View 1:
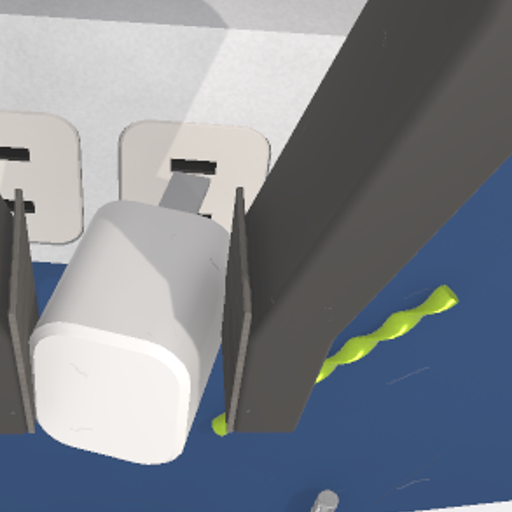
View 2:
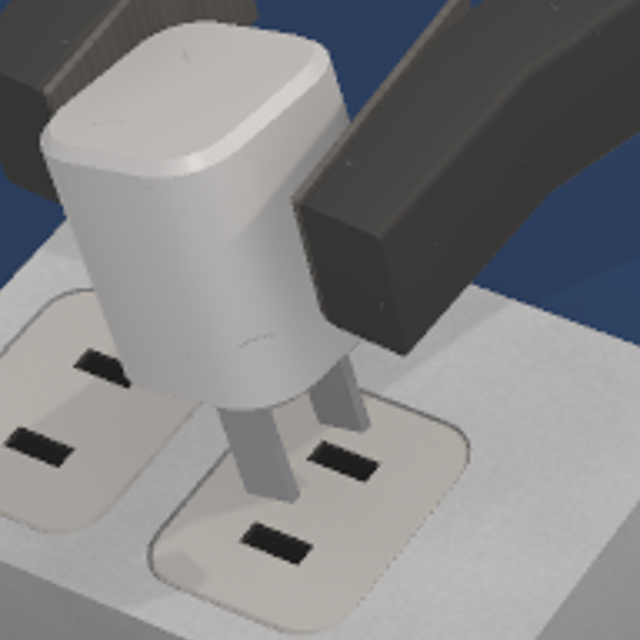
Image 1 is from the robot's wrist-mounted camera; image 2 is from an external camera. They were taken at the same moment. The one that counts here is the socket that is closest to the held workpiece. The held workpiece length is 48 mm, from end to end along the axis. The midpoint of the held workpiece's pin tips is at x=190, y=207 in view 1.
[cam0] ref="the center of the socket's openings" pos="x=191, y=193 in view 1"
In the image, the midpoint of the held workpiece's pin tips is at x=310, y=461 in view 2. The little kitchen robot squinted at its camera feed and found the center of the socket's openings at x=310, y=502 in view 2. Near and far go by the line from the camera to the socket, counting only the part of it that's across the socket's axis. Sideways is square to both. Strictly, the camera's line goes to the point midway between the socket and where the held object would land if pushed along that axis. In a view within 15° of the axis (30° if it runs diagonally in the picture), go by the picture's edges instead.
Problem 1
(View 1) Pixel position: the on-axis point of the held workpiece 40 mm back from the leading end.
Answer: x=121, y=365
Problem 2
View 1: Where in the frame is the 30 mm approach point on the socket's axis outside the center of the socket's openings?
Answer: x=179, y=327
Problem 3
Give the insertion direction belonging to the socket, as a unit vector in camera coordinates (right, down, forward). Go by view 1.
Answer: [0.09, -0.85, 0.52]
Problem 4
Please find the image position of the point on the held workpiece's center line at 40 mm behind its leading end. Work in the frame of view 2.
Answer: x=204, y=155
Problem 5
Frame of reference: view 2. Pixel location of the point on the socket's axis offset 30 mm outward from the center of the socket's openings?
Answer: x=253, y=318
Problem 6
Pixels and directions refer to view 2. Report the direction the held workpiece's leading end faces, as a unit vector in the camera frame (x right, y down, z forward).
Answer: [0.16, 0.82, 0.56]
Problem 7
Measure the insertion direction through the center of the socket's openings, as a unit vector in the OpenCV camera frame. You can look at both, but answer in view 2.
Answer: [0.05, 0.68, 0.73]
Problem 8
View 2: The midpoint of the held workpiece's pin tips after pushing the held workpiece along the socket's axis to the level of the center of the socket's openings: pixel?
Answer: x=319, y=491
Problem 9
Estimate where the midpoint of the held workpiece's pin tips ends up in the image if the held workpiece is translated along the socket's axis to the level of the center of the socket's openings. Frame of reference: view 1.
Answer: x=191, y=186
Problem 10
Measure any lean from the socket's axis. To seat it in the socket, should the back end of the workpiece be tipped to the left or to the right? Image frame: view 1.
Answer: right
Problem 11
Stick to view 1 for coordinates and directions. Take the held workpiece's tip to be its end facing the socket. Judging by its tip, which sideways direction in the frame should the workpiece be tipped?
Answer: Left
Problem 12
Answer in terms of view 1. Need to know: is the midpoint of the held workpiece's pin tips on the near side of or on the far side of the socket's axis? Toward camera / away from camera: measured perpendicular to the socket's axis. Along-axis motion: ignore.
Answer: near side
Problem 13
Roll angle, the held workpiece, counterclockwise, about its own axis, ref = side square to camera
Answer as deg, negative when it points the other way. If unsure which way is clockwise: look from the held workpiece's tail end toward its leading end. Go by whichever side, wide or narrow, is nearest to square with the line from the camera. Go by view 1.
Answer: +15
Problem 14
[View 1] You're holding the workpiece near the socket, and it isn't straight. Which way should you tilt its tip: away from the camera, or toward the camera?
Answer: toward
